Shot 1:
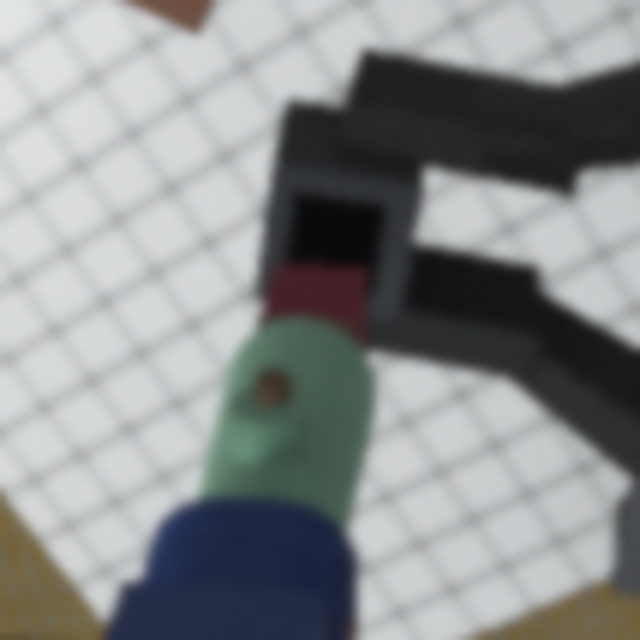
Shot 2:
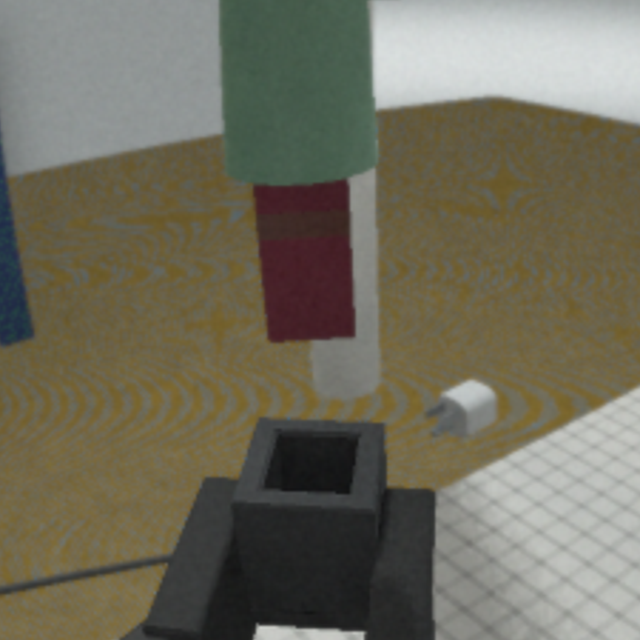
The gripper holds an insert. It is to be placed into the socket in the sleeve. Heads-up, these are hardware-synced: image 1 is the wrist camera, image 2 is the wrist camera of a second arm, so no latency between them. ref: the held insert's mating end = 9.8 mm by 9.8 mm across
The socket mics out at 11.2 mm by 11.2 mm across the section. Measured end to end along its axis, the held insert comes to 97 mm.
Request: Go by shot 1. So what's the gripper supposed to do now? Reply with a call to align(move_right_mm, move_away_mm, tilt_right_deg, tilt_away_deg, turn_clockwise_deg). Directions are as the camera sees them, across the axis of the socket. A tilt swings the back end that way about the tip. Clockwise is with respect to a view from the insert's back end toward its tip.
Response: align(0.9, 1.2, 3, -1, 8)
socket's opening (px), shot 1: (337, 244)
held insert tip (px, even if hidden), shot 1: (321, 307)
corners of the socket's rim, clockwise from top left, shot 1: (296, 193), (392, 208), (376, 294), (283, 280)
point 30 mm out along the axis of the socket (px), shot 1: (323, 360)
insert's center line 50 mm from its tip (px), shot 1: (257, 580)
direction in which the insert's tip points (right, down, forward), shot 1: [0.07, -0.48, 0.87]
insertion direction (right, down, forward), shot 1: [0.02, -0.47, 0.88]
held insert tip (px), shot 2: (312, 321)
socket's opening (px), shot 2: (311, 460)
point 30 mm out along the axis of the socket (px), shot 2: (296, 248)
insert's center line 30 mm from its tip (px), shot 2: (296, 62)
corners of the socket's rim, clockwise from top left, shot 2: (277, 431), (358, 435), (350, 491), (261, 486)
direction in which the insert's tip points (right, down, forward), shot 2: [0.01, 0.87, 0.49]
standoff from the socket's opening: 20.2 mm
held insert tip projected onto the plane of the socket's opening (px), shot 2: (322, 455)
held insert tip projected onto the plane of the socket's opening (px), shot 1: (330, 233)

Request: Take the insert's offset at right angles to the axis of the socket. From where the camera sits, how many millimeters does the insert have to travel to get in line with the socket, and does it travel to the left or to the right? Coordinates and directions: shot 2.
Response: 1.4 mm, to the left
